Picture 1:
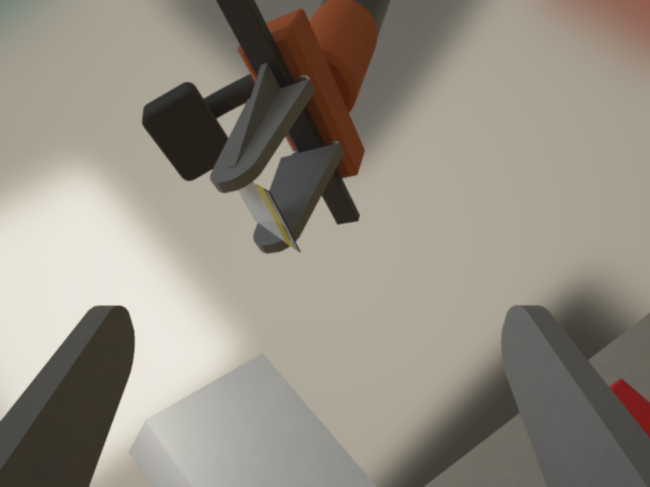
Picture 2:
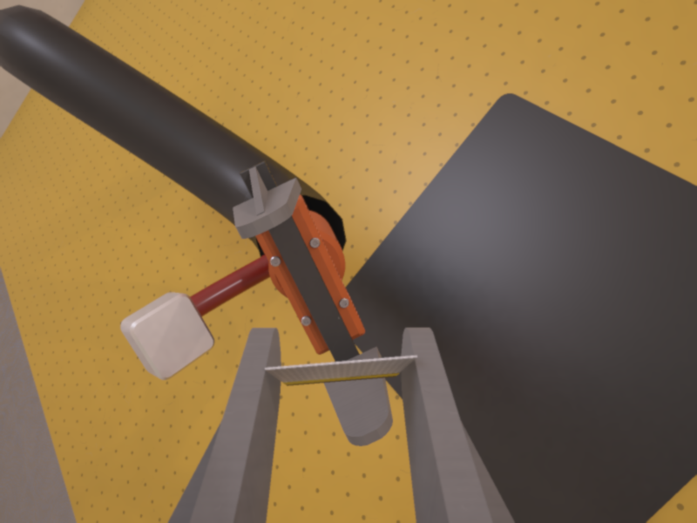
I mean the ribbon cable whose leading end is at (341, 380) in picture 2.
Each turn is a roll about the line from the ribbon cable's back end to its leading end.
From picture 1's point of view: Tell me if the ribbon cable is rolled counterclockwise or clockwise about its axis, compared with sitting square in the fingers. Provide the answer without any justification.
clockwise
